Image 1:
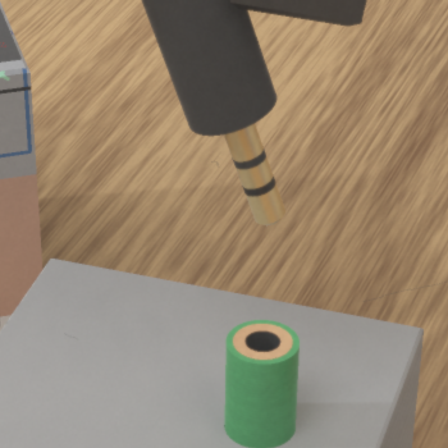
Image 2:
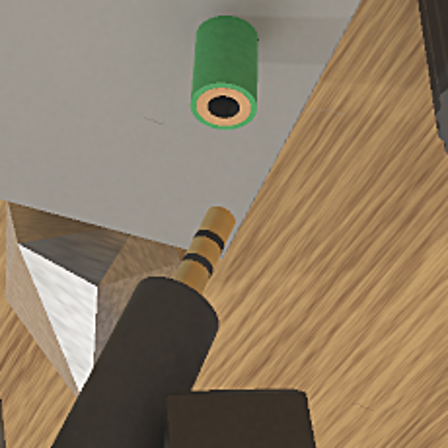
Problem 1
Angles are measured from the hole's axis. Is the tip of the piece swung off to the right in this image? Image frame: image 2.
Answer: Yes.
